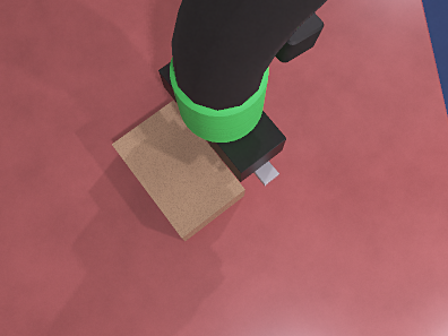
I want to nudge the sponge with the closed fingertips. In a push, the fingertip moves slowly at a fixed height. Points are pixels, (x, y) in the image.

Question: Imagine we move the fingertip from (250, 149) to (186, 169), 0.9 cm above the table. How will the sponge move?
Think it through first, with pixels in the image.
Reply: In the image, it goes mostly left.
The center of mass is at (179, 170).
The push's line passes through the center of mass.
Pushing left, through the center of mass, slides it with almost no turn.
Answer: It slides along with almost no turn.
